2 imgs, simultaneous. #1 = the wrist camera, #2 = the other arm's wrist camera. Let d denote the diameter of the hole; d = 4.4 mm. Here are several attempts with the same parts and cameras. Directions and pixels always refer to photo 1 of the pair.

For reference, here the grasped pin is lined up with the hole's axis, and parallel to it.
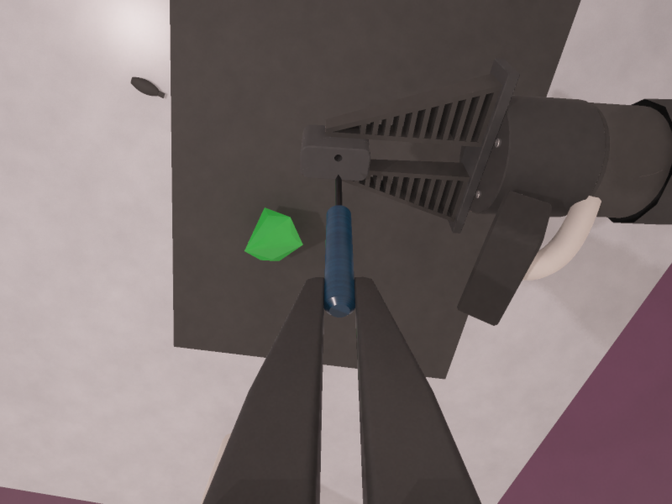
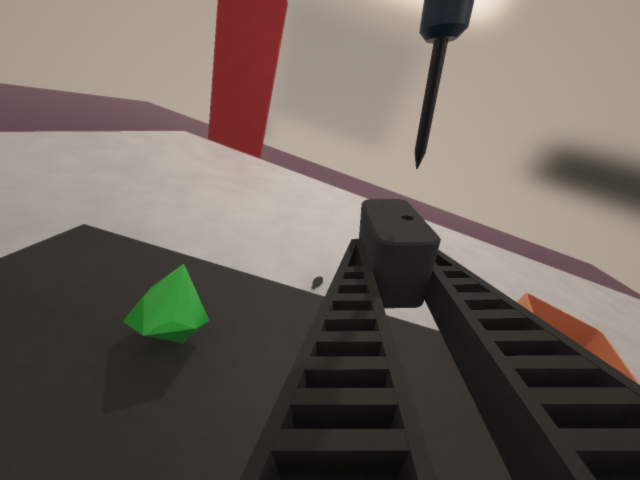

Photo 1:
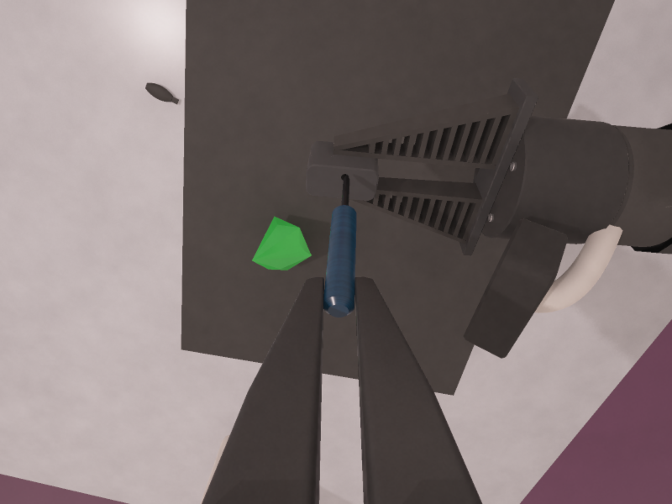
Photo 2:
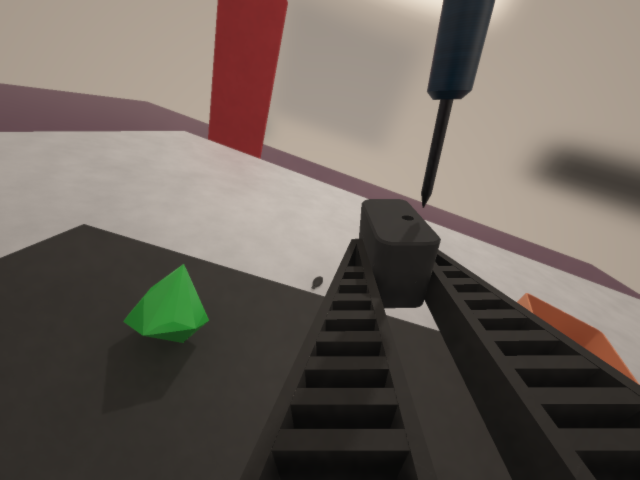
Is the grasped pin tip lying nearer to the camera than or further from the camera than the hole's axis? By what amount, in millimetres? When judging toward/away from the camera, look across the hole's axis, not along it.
nearer, 4.4 mm
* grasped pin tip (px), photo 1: [346, 174]
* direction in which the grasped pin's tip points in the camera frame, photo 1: [0.05, -0.68, 0.73]

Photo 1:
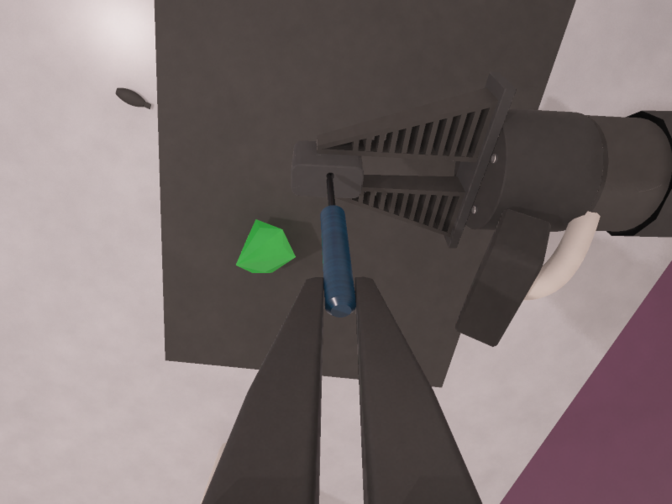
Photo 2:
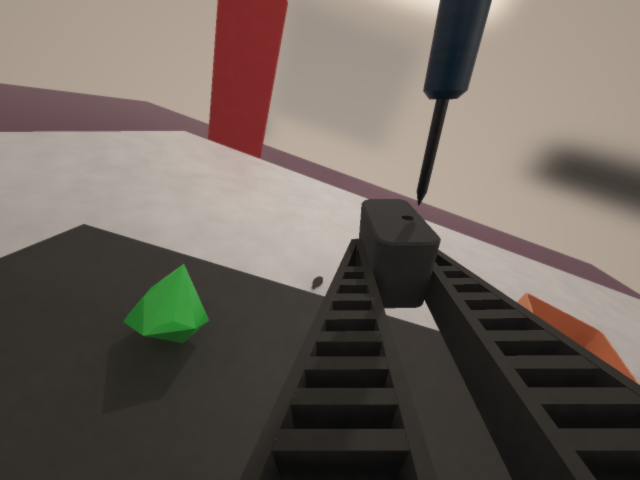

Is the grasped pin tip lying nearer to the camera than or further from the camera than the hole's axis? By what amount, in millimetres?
nearer, 3.4 mm
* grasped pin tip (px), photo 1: [329, 174]
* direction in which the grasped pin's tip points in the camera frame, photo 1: [-0.06, -0.68, 0.73]

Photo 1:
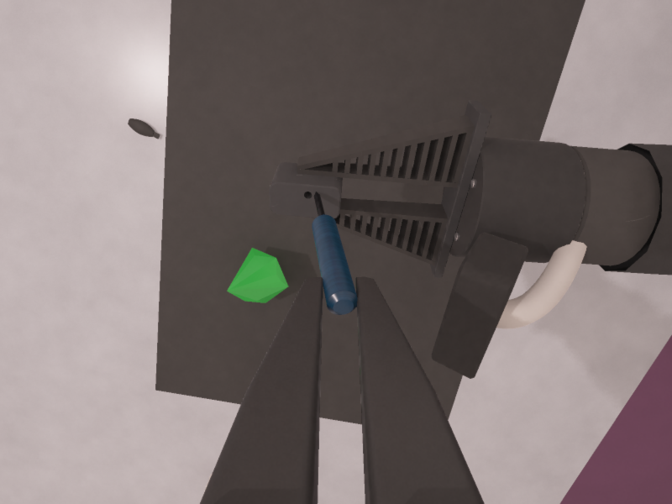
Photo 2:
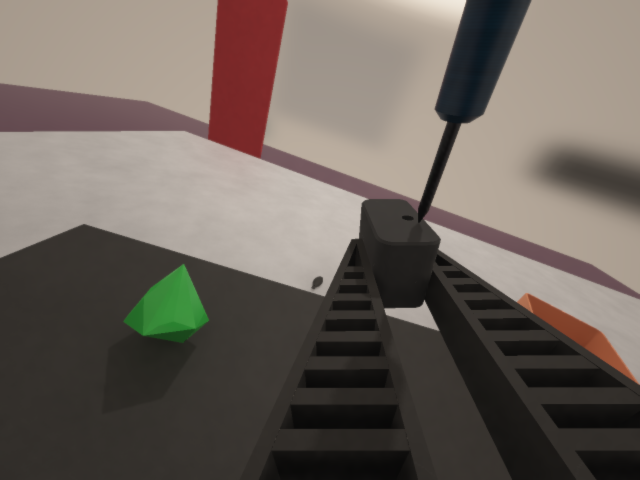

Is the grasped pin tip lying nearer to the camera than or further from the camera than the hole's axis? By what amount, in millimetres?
nearer, 3.0 mm
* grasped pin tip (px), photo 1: [316, 192]
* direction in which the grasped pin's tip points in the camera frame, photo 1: [-0.15, -0.57, 0.81]
